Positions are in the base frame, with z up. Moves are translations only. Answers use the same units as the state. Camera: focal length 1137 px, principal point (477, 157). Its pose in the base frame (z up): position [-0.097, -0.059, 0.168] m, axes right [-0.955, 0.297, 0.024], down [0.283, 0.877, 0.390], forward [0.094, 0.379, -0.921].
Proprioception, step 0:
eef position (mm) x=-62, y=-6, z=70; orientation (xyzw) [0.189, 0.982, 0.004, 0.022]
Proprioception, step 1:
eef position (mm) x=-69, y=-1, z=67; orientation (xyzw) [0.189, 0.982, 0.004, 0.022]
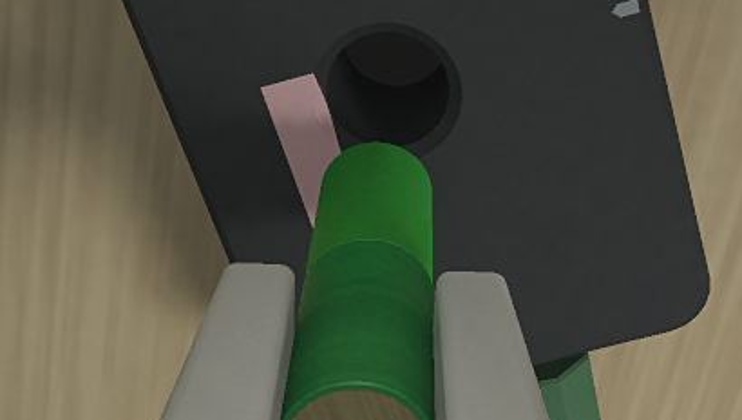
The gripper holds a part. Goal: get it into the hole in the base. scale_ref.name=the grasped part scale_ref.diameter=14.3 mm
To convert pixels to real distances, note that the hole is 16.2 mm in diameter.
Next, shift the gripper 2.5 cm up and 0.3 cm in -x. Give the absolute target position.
x=-72, y=-1, z=92

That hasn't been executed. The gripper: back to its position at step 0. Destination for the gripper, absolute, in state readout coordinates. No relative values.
x=-62, y=-6, z=70
